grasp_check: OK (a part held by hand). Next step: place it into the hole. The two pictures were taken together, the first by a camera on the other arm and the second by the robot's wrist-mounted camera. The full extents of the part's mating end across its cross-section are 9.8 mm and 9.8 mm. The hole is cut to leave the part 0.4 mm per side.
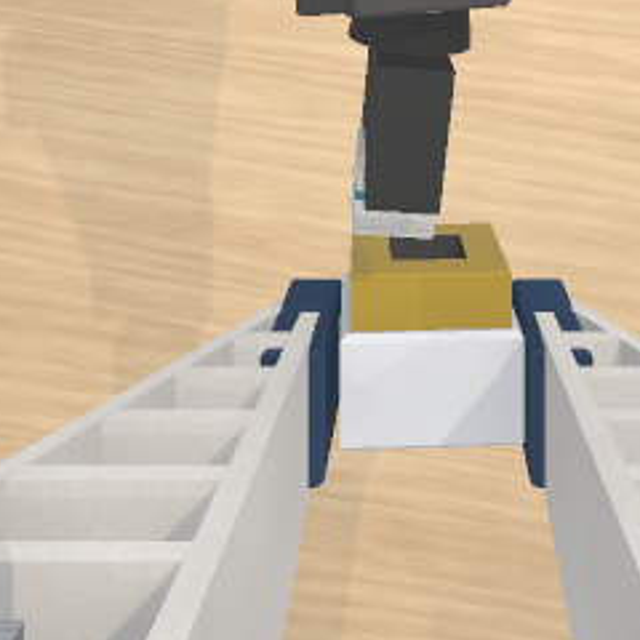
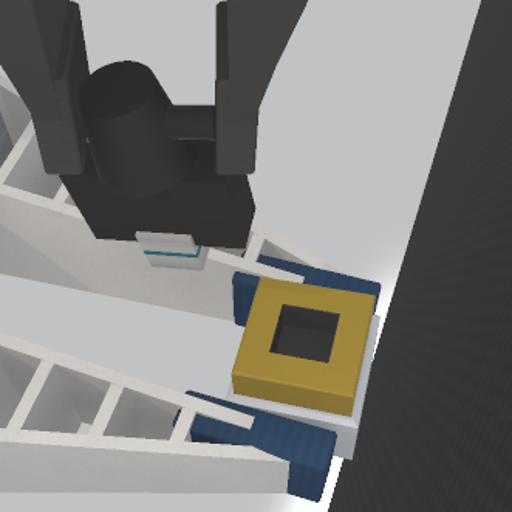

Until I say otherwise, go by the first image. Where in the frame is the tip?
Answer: (390, 220)

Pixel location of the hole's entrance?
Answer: (426, 246)

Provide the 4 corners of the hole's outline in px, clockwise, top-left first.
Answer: (389, 235), (458, 234), (465, 258), (391, 259)

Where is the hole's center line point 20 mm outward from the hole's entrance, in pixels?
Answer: (426, 112)

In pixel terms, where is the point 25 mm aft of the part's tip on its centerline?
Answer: (411, 23)

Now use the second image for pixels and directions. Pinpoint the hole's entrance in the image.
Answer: (304, 332)

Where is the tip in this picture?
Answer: (184, 247)

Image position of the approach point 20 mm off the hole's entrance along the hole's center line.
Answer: (307, 263)

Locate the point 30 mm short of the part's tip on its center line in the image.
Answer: (131, 125)

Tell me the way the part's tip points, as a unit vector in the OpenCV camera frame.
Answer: [0.22, 0.42, 0.88]

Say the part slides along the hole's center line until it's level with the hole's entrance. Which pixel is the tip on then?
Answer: (191, 285)

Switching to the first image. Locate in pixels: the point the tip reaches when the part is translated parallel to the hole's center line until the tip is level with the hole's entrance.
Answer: (390, 310)

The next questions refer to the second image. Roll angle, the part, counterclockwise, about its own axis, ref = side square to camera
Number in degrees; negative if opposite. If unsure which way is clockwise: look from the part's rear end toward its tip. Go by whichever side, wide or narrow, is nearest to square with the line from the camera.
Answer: -34

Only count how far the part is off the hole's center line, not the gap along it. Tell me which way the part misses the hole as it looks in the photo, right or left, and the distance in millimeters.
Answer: Left, 20.4 millimeters

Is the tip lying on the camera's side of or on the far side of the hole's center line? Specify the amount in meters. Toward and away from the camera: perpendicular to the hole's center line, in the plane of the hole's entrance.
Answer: far side, 0.0131 m

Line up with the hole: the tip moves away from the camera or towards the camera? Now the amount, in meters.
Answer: towards, 0.0131 m

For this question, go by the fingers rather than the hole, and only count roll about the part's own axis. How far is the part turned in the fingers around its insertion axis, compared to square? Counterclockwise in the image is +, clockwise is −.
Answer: -14°

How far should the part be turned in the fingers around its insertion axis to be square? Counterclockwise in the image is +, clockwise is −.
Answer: 14°

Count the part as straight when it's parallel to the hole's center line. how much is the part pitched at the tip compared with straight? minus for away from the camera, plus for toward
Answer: -3°

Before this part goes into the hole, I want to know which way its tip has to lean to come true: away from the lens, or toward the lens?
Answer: Toward the lens

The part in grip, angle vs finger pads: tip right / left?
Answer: right

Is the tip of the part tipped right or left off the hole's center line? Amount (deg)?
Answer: right, 8 degrees
